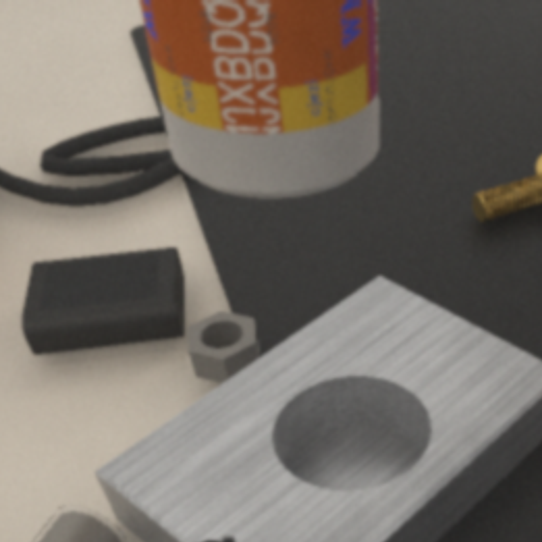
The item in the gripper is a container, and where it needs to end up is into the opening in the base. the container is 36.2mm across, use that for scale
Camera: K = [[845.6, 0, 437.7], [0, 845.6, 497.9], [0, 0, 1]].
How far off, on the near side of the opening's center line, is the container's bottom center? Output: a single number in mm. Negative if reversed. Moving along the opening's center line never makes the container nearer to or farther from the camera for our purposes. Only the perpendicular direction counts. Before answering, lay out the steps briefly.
Bottom at [277, 153], opening at [352, 429]
Gap along the axis ≈ 72.6 mm
Pushed straight in, it lands at [322, 435]
Its miss has a component of 1.7 px to the near side
Scale that way ≈ 2.93 px/mm
Offset = 1.7 / 2.93 = 0.6 mm
So: 0.6

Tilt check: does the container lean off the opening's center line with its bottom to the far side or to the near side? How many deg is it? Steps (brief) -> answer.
If it were straight, the container would be seen about 62° from end-on
It's seen about 65° from end-on
Its top leans 65 - 62 = 3° to the far side, so its bottom points to the near side
So: near side, 3 deg

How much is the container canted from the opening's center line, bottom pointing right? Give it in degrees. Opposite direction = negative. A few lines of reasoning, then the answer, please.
Bottom at [277, 153]
20 mm back along its center line: [263, 31]
If it were straight, that would be at [259, 34]
The difference has a component of 5.1 px right
At about 6.3 px/mm, that's 5.1 / 6.3 = 0.8 mm
Its top leans asin(0.8 / 20) = 2° that way, so its bottom points left
So: -2
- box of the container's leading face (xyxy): [185, 114, 368, 198]
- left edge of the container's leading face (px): [185, 158]
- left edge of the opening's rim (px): [272, 440]
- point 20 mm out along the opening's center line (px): [344, 368]
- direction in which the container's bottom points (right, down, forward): [-0.03, 0.68, 0.74]
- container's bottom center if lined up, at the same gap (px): [318, 147]
